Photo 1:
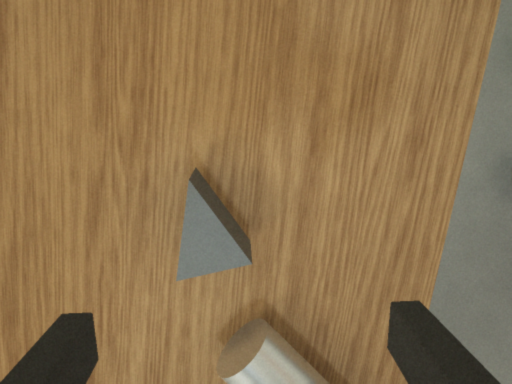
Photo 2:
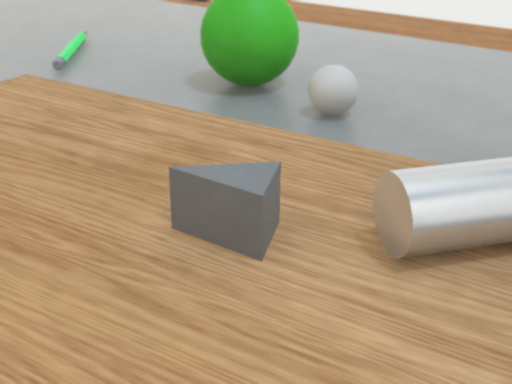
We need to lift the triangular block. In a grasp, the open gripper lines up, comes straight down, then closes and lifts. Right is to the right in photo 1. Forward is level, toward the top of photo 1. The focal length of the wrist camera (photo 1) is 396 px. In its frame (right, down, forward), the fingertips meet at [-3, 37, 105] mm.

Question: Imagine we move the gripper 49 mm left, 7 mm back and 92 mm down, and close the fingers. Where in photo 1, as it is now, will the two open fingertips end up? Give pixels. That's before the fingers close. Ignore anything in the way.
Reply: [60, 238] and [220, 233]

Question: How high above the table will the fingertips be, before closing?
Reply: 12 mm

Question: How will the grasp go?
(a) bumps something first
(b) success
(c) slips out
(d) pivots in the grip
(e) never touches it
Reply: a

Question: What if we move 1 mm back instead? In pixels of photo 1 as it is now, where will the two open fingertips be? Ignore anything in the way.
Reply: [95, 340] and [387, 329]

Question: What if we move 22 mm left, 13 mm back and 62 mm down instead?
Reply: [97, 277] and [282, 271]
